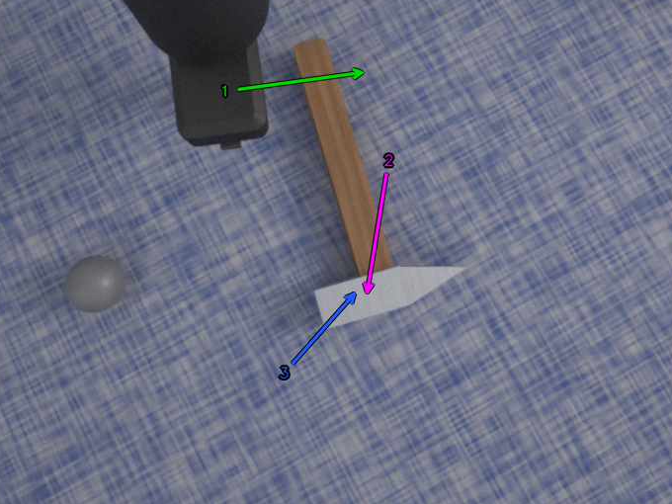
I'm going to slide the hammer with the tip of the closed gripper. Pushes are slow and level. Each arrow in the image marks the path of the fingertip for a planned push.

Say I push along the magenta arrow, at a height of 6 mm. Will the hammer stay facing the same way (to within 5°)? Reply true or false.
false
